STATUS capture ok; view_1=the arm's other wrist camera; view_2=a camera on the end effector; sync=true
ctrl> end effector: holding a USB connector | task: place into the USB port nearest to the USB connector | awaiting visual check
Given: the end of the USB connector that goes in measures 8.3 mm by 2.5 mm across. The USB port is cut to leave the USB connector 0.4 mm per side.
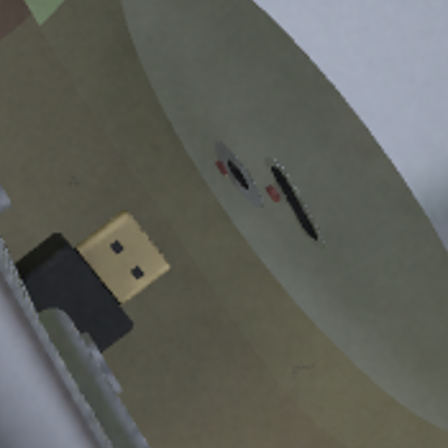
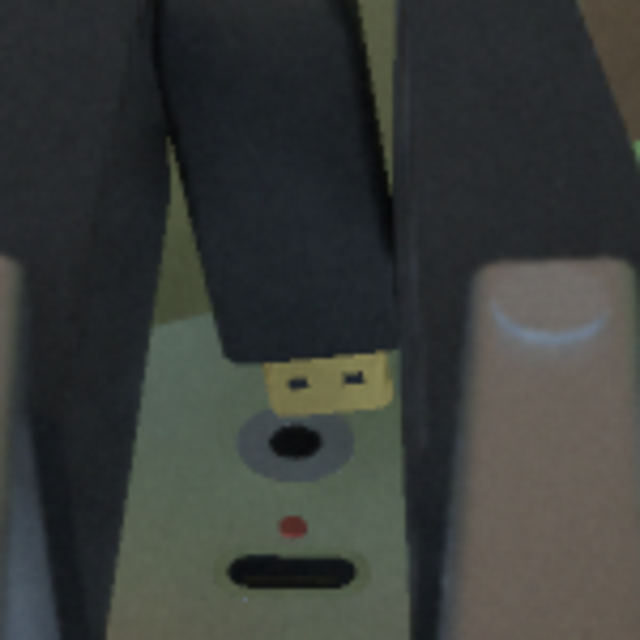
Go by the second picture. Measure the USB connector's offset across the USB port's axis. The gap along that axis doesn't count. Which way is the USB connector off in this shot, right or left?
It's off to the right.
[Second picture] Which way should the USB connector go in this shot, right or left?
It should go left.
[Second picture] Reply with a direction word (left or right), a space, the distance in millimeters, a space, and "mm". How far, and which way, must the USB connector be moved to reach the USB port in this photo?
left 3.0 mm
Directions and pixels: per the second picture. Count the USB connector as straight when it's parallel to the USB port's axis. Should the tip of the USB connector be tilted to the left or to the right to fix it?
The tip should be tilted to the left.
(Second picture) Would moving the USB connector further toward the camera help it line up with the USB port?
Yes
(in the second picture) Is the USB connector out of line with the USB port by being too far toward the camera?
No
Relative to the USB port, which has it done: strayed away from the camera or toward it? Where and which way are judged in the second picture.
away
